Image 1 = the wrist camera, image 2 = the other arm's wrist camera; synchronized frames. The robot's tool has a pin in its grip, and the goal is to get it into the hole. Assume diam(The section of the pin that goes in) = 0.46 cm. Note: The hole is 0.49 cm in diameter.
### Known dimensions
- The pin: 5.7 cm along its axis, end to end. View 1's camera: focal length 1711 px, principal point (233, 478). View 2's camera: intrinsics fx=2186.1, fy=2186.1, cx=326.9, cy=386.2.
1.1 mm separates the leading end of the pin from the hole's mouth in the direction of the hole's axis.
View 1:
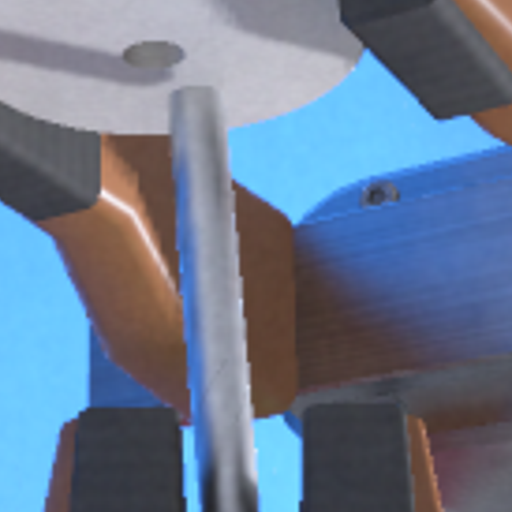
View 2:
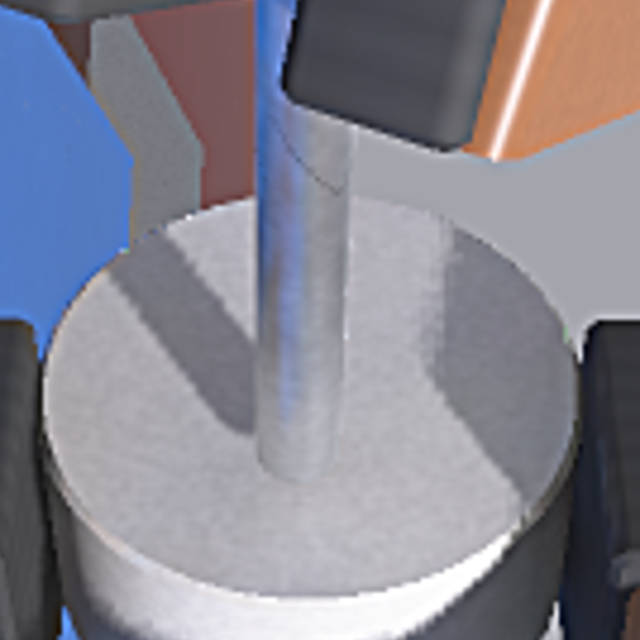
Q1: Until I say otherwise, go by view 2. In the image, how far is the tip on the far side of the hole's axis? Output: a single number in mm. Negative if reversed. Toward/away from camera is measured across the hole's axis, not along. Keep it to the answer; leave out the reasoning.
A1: -6.3
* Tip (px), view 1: (195, 97)
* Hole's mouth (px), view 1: (153, 55)
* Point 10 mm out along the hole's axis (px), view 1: (158, 179)
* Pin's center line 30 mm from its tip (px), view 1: (226, 469)
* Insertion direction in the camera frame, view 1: [-0.04, -0.98, 0.21]
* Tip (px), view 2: (297, 449)
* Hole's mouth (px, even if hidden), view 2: (299, 375)
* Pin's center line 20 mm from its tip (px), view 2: (303, 197)
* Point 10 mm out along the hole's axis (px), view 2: (297, 252)
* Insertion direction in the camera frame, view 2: [0.00, 0.65, 0.76]
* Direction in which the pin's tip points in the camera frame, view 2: [-0.03, 0.62, 0.79]
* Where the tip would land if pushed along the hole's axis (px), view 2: (297, 461)
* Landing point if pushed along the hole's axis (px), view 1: (194, 84)
